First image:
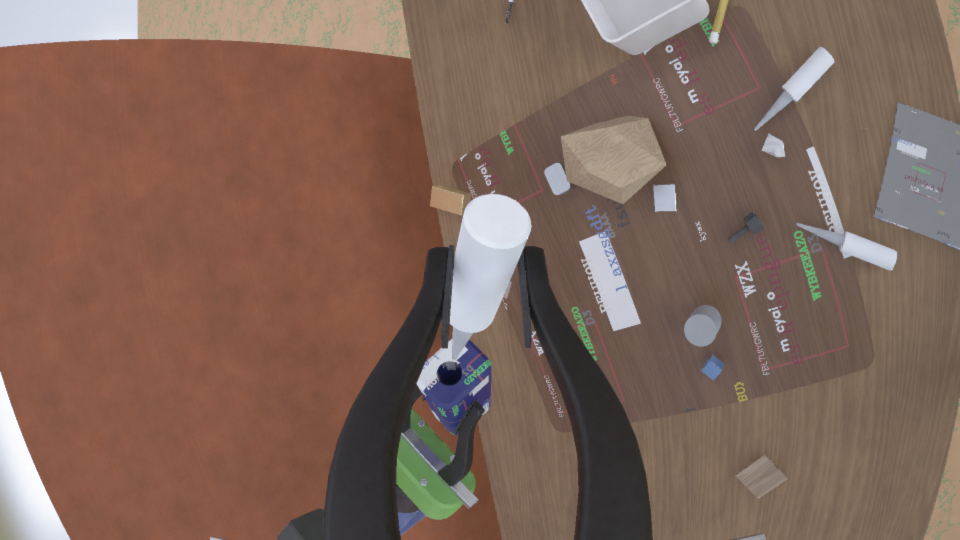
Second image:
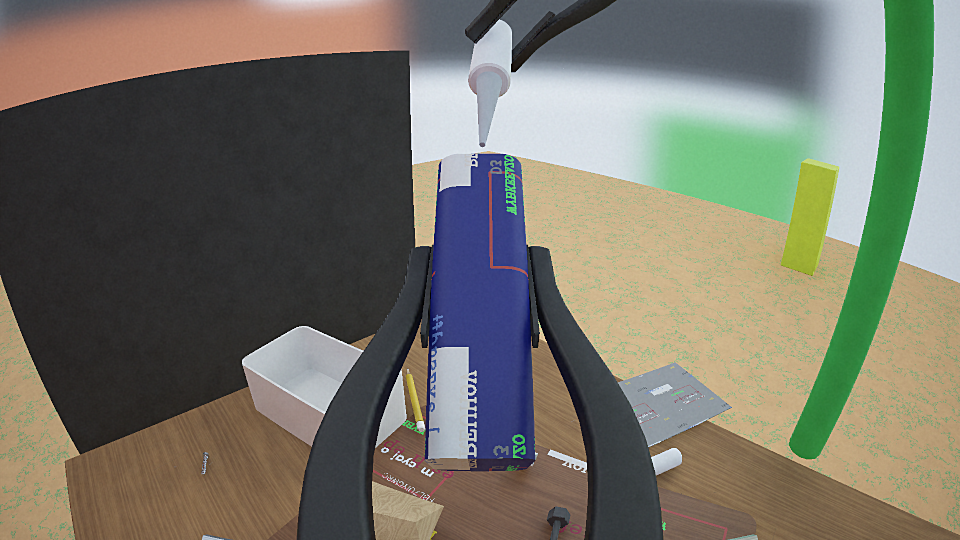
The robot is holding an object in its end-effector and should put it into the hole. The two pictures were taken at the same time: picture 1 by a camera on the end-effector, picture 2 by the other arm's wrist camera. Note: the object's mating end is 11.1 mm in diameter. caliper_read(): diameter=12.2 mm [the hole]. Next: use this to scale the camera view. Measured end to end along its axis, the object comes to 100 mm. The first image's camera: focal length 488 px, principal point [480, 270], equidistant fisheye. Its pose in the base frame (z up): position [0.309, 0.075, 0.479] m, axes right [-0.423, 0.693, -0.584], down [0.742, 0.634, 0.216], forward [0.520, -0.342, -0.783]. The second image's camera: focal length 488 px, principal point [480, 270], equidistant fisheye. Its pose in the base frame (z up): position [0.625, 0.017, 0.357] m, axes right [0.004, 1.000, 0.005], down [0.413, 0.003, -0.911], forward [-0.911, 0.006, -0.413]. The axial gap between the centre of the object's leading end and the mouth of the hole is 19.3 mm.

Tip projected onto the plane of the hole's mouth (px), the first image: [456, 369]
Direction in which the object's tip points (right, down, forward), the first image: [-0.16, 0.52, 0.84]
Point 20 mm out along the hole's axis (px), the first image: [446, 361]
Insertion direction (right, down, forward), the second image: [0.00, 0.88, -0.48]
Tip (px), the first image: [454, 357]
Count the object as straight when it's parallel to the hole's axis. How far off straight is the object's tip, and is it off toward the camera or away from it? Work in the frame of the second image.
10°, toward the camera
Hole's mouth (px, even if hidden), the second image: [479, 179]
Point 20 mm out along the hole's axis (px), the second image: [479, 135]
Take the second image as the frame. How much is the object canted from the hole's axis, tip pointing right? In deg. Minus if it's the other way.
-4
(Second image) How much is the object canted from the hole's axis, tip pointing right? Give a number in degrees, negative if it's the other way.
-4
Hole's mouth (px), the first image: [449, 373]
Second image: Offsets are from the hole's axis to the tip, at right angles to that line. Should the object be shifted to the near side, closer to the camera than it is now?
Yes
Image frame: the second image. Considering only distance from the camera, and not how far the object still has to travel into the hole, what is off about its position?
It is too far from the camera
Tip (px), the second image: [482, 144]
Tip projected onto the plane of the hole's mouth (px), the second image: [482, 186]
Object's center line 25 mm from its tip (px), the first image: [461, 334]
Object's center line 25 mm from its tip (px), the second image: [486, 107]
